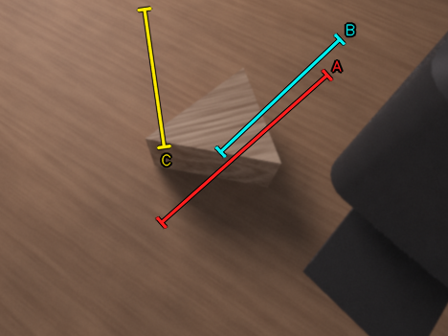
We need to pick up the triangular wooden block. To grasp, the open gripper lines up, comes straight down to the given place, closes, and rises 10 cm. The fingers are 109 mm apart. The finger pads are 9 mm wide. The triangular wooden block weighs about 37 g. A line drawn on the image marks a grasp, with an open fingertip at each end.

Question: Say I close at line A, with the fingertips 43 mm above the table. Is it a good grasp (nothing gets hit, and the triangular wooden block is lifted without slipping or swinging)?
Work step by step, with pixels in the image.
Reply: Open fingertips: (161, 222) and (327, 75)
Way in: clear.
Between the pads: nothing. They close 6 mm short of it.
Answer: No.
